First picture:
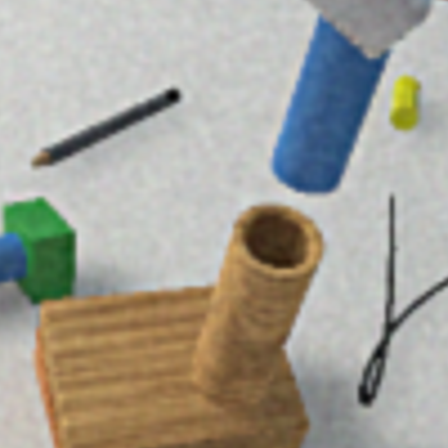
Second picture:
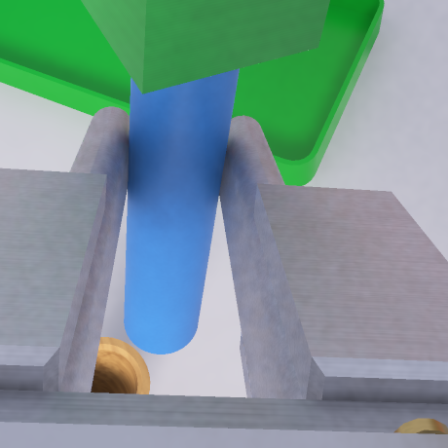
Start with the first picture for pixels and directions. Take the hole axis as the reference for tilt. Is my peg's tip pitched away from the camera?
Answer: No.
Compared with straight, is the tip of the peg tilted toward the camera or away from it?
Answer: The tip is tilted 10° toward the camera.
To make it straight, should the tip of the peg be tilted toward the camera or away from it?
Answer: The tip should be tilted 10° away from the camera.
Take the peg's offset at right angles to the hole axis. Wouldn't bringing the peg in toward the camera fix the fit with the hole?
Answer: No
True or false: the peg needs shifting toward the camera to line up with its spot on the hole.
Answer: False
